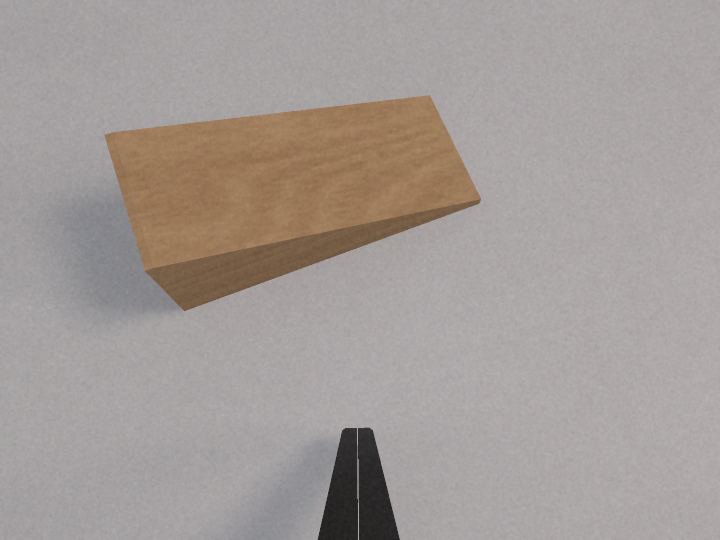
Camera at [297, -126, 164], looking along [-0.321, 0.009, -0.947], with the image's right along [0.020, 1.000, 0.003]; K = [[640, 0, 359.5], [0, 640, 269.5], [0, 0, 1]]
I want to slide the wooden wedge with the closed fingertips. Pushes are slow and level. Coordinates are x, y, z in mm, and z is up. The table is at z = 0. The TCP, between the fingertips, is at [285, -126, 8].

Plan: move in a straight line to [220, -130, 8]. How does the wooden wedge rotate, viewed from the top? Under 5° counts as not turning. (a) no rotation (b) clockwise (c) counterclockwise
c

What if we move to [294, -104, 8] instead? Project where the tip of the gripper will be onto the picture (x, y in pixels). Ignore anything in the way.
[450, 474]

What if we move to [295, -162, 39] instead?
[162, 481]
